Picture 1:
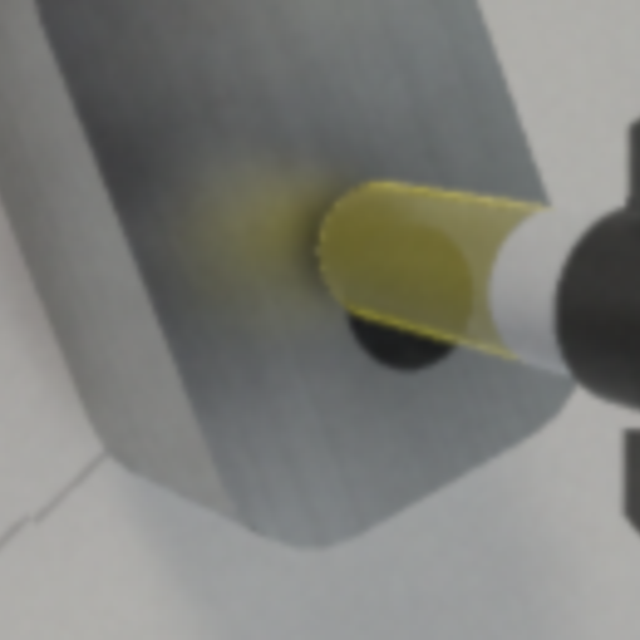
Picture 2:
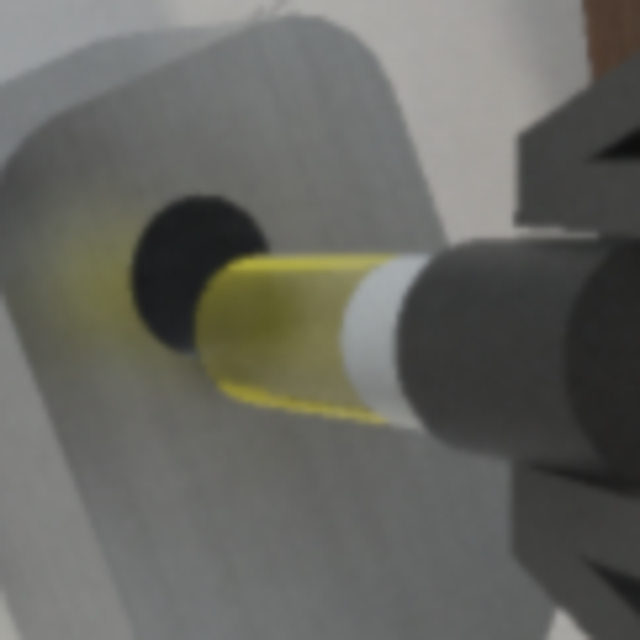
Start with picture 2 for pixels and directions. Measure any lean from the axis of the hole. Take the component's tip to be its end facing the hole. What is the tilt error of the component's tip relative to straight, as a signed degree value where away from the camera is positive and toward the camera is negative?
+4.1°
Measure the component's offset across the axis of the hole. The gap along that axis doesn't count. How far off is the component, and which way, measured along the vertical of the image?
3 mm toward the bottom
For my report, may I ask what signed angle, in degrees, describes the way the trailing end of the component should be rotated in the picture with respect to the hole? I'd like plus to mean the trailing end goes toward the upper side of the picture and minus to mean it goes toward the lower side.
-2.9°
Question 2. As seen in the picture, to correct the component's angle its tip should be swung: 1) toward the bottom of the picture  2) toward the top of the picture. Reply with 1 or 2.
2
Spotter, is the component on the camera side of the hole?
No
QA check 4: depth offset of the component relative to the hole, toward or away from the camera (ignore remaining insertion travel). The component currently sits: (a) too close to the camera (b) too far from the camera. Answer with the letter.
b
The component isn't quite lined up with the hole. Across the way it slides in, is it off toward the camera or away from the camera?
away
